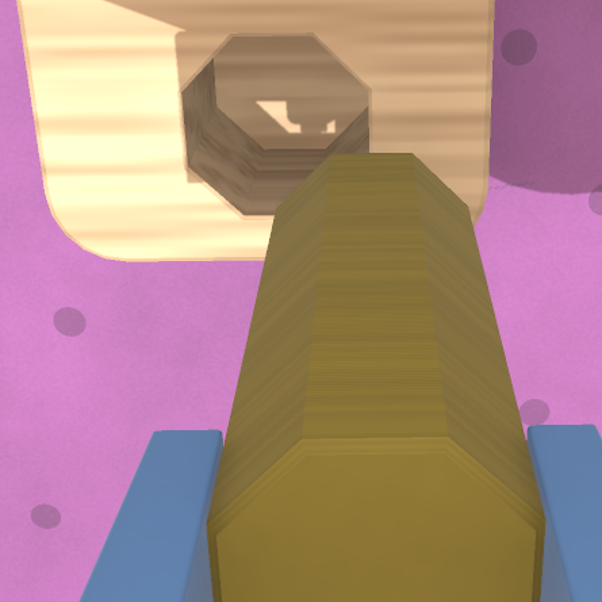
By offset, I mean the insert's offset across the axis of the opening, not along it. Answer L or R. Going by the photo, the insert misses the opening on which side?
R

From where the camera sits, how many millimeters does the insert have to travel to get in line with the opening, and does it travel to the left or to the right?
17 mm, to the left

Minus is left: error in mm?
17 mm

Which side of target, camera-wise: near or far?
Far.
